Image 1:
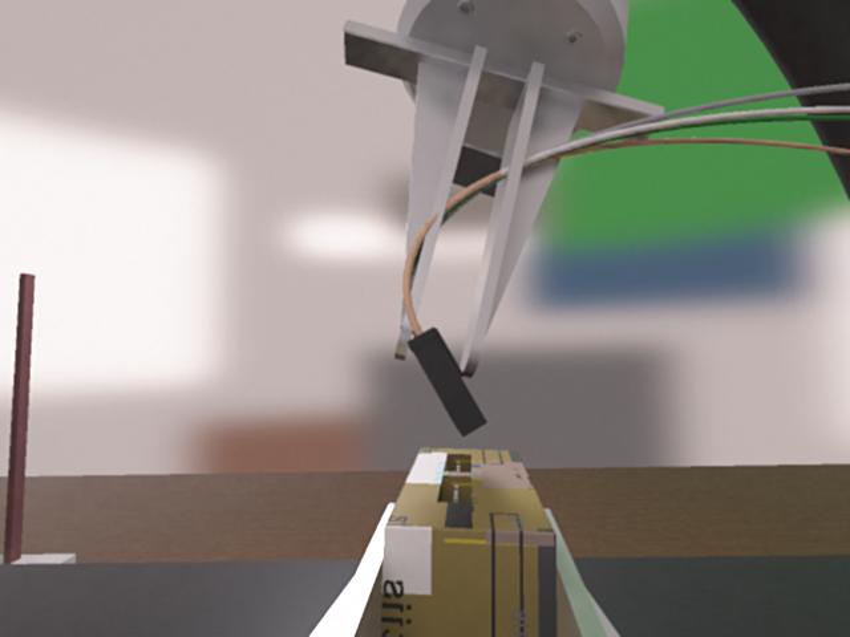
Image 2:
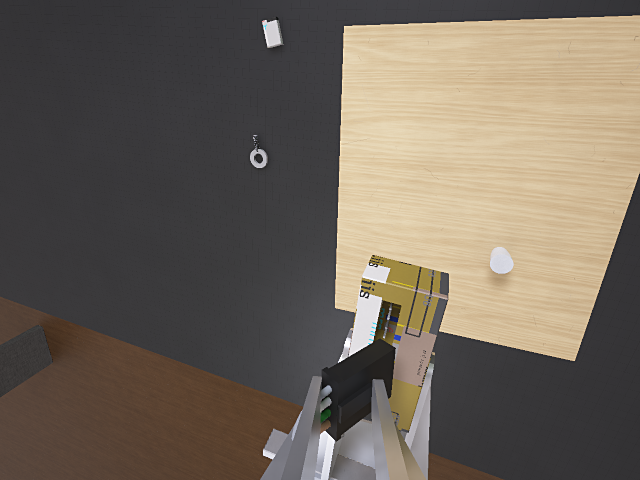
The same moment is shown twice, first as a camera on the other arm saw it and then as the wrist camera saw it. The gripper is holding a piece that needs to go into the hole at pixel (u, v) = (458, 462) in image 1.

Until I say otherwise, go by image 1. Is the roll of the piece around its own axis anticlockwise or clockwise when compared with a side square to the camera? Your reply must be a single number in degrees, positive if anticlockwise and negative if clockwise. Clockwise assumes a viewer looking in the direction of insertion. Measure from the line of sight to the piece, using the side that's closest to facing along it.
3
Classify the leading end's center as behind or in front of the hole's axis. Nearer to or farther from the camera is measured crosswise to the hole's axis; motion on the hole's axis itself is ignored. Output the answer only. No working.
In front
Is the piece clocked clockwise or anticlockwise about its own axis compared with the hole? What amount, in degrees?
Anticlockwise, 7°
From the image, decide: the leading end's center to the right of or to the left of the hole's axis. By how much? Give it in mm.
Right, 3 mm
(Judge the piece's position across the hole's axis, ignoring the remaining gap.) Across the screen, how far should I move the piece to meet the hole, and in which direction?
3 mm to the left
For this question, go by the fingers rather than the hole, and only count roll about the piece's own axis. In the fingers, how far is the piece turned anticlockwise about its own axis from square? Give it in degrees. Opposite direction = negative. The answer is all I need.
-2
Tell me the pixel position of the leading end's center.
(470, 425)
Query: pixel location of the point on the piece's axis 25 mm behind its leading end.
(421, 339)
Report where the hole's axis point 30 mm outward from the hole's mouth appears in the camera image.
(459, 350)
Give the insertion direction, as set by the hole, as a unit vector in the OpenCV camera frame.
[-0.01, 1.00, -0.09]
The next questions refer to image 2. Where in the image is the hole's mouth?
(386, 325)
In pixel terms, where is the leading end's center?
(386, 367)
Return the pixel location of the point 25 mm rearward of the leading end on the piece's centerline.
(331, 404)
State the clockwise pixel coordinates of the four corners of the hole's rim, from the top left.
(381, 299), (401, 305), (390, 350), (372, 344)
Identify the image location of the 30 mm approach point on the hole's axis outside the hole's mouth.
(369, 387)
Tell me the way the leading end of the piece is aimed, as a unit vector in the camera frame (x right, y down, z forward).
[0.75, -0.20, 0.63]
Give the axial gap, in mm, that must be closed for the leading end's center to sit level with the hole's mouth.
11 mm
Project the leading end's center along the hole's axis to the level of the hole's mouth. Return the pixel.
(391, 346)
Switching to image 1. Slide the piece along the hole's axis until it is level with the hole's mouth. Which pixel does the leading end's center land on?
(470, 470)
